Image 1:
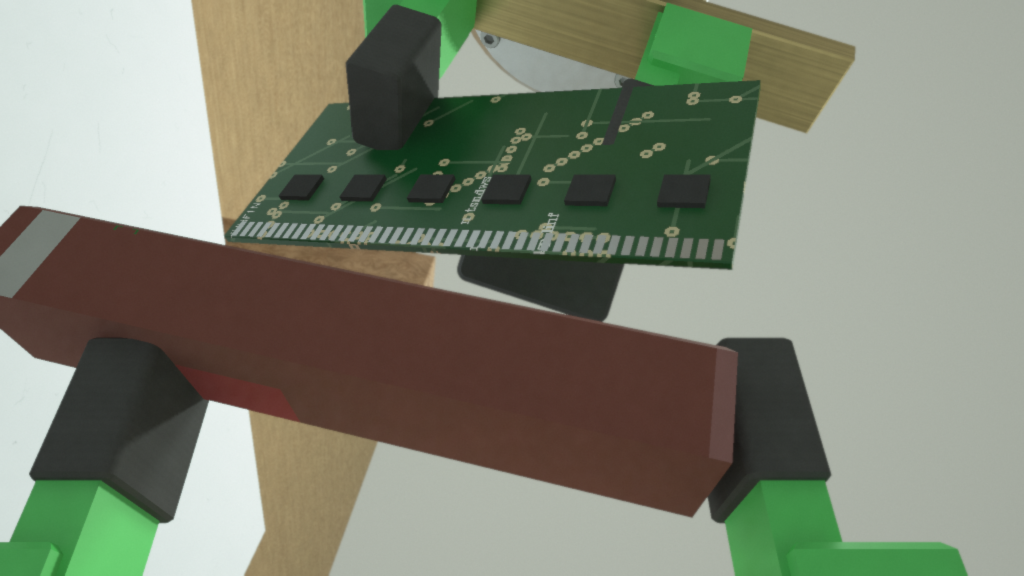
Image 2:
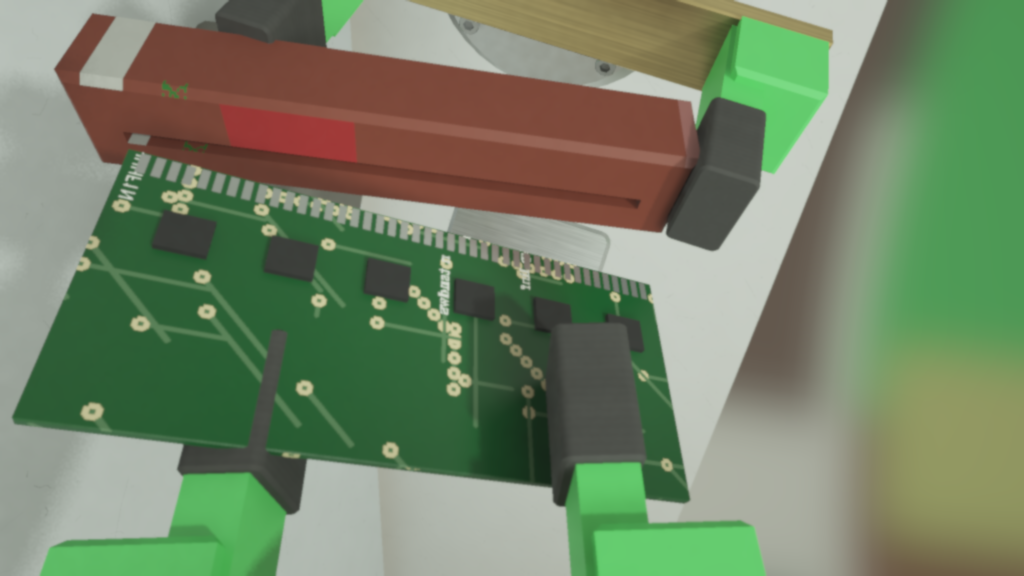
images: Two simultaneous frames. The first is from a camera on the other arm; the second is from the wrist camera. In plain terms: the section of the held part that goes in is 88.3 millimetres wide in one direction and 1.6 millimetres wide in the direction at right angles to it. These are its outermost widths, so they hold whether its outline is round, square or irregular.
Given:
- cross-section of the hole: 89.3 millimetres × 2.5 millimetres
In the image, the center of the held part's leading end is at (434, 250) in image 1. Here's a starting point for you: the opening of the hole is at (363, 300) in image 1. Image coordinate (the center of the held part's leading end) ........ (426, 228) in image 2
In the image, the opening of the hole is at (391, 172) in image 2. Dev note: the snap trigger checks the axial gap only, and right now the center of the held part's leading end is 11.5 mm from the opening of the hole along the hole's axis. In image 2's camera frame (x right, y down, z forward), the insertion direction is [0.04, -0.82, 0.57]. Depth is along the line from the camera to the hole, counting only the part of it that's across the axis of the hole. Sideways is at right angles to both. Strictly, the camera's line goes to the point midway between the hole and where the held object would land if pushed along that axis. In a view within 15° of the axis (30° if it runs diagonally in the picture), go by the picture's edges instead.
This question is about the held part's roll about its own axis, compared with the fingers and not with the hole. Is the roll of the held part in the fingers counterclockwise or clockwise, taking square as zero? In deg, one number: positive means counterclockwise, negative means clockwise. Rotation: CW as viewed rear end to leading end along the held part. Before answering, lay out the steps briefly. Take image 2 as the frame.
Across its leading end, its midline runs from (145, 156) to (638, 283)
Square in the fingers, that would run from (169, 232) to (676, 224)
So it's rolled about 24° clockwise
=> -24
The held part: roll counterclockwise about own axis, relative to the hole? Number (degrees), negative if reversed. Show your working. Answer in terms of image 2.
Across its leading end, its midline runs from (145, 156) to (638, 283)
Matched to the hole, that would run from (157, 210) to (667, 245)
So it's rolled about 16° clockwise
=> -16
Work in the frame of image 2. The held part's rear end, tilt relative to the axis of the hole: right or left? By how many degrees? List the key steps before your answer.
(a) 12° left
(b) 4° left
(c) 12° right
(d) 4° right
Leading end at (426, 228)
30 mm back along its center line: (416, 392)
If it were straight, that would be at (401, 393)
The difference has a component of 14.8 px right
At about 7.18 px/mm, that's 14.8 / 7.18 = 2.1 mm
Its rear end leans asin(2.1 / 30) = 4° that way, so its leading end points left
=> d
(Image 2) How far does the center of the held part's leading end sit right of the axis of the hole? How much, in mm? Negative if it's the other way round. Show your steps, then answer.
Leading end at (426, 228), hole at (391, 172)
Gap along the axis ≈ 11.5 mm
Pushed straight in, it lands at (433, 178)
Its miss has a component of 42.2 px right
Scale that way ≈ 5.79 px/mm
Offset = 42.2 / 5.79 = 7.3 mm
=> 7.3
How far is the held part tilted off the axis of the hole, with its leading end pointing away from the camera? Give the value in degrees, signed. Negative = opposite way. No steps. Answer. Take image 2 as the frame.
2
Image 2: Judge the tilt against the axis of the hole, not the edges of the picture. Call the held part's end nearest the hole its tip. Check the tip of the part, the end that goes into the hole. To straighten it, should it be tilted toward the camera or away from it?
Toward the camera
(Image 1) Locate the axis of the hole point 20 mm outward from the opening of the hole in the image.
(408, 204)
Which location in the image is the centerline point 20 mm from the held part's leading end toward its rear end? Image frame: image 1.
(478, 167)
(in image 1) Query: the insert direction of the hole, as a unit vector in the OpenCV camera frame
[-0.24, 0.78, -0.57]
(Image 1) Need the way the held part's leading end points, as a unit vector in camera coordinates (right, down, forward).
[-0.31, 0.76, -0.58]
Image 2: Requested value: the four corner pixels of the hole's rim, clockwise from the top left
(130, 132), (634, 199), (630, 208), (135, 143)
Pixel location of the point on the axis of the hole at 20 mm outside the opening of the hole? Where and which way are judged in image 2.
(373, 264)
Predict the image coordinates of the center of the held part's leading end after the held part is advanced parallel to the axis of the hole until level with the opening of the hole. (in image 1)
(410, 309)
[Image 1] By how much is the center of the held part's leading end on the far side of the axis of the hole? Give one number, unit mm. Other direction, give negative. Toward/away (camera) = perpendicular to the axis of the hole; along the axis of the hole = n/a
-2.8
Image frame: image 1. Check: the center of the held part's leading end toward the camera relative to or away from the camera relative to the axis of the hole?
Toward
